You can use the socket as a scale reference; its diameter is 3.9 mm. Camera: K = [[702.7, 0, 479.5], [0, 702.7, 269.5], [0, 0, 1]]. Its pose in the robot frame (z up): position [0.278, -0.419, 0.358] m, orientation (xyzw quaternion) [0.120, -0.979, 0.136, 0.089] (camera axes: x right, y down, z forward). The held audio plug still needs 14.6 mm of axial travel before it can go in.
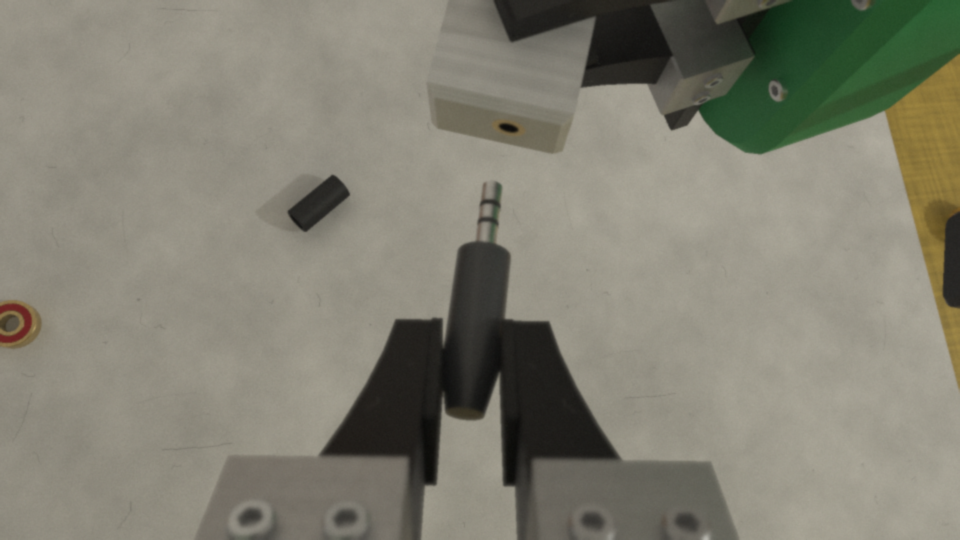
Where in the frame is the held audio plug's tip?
[492, 184]
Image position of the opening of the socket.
[508, 127]
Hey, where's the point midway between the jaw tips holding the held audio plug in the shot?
[472, 351]
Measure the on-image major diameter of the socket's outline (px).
21
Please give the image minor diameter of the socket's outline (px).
9
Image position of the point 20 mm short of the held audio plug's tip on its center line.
[480, 288]
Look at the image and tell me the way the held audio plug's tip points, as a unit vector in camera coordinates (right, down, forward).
[0.11, -0.87, 0.48]
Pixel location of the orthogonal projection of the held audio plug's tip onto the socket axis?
[491, 200]
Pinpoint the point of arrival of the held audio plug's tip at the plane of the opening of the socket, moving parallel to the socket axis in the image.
[511, 107]
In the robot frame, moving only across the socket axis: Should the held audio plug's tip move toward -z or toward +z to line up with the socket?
-z
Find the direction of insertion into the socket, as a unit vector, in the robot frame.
[0.00, -1.00, 0.07]
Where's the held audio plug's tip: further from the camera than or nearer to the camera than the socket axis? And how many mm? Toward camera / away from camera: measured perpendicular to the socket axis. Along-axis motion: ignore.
8.3 mm nearer
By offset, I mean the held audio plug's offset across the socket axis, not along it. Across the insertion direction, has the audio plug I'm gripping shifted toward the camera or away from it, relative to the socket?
It has shifted toward the camera.
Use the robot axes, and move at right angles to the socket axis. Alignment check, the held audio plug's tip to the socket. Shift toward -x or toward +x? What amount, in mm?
1.5 mm -x
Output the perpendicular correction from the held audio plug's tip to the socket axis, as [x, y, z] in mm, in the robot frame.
[-1.5, -0.6, -8.2]
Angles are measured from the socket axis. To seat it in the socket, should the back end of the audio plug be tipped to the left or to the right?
left
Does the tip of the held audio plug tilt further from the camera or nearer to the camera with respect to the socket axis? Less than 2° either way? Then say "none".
further
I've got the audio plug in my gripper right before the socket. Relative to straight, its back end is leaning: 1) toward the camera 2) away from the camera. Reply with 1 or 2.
1
